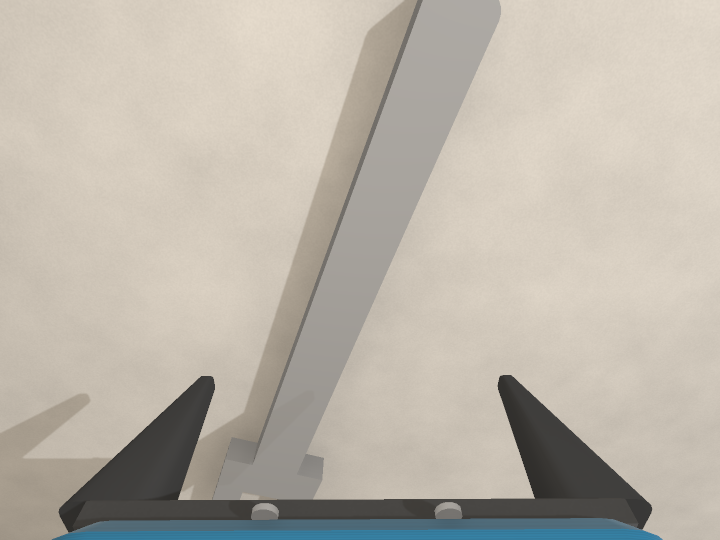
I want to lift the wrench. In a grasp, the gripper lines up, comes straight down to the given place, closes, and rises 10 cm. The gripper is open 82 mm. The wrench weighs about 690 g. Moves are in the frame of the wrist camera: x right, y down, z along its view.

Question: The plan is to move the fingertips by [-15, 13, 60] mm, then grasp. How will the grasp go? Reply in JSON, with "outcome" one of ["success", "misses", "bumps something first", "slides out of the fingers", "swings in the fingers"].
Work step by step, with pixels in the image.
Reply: Open fingertips: [224, 378] and [420, 378]
Their height above the table: 16 mm
Way in: clear.
Between the pads: nothing. They close 3 mm short of it.
Answer: {"outcome": "misses"}

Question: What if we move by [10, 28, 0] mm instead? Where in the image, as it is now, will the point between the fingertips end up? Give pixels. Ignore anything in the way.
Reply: [390, 478]
